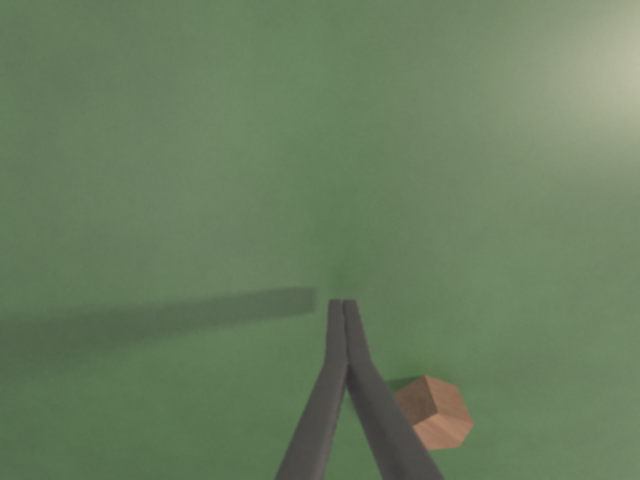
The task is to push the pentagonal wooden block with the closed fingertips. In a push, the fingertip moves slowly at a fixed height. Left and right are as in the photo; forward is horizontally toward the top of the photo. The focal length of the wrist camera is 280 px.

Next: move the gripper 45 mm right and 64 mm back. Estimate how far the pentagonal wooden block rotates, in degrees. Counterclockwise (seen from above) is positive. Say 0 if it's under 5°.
0
